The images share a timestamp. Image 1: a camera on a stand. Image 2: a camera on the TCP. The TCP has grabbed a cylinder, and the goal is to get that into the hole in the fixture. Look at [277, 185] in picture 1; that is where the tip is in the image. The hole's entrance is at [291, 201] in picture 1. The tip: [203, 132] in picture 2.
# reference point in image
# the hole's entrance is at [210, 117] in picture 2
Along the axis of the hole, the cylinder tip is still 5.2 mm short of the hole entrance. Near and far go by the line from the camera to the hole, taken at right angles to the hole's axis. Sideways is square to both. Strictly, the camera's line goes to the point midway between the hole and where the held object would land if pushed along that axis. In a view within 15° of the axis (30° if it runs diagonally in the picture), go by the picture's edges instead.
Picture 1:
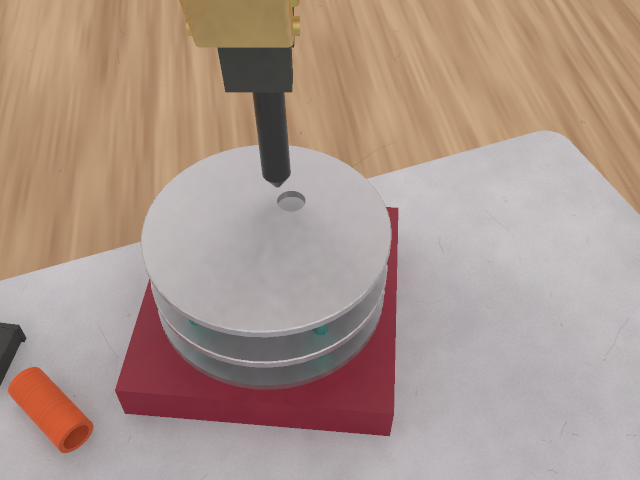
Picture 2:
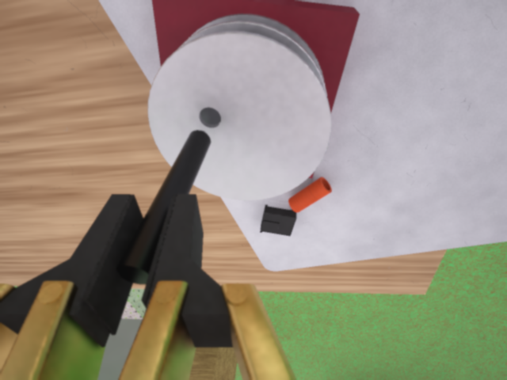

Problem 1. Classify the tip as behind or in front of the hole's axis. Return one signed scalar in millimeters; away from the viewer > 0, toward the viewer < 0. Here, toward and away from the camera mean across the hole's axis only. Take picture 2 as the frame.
5
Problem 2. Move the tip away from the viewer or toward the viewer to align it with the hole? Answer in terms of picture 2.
Toward
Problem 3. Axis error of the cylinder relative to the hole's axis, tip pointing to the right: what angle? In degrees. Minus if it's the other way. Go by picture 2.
1
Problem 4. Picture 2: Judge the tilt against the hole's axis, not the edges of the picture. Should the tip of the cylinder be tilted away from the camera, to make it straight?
Yes
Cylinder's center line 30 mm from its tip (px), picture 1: [270, 115]
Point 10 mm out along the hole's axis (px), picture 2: [205, 128]
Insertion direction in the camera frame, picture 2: [0.11, -0.67, 0.74]
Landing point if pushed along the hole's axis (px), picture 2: [206, 126]
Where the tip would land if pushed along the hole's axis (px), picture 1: [278, 196]
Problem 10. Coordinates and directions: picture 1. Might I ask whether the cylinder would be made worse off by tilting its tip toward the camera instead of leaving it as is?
Yes
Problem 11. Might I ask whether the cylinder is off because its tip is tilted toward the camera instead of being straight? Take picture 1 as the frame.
Yes
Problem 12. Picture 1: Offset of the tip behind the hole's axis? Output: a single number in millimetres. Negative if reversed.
3
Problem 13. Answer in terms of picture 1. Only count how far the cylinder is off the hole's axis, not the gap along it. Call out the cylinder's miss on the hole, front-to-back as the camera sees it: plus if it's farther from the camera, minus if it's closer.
+3 mm
